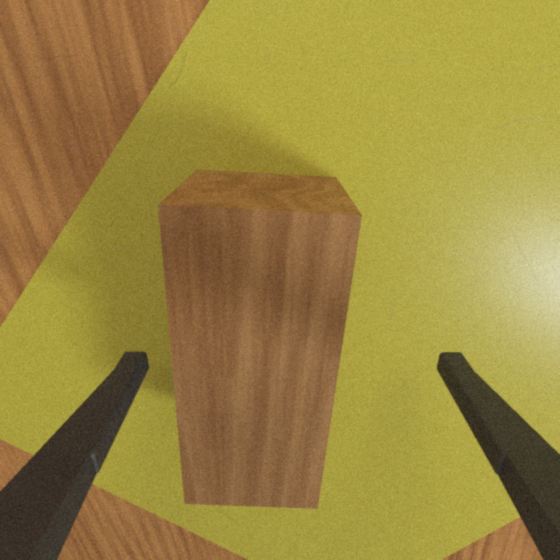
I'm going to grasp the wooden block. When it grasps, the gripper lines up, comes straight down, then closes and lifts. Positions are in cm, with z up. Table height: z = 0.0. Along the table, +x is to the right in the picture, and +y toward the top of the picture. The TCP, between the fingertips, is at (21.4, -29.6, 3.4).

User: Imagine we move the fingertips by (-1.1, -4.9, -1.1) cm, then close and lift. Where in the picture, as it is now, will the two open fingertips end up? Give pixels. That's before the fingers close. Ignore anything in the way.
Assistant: (146, 440) and (377, 441)

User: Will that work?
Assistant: Yes.

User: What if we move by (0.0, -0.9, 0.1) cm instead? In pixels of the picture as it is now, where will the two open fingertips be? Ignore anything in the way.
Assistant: (152, 384) and (433, 385)
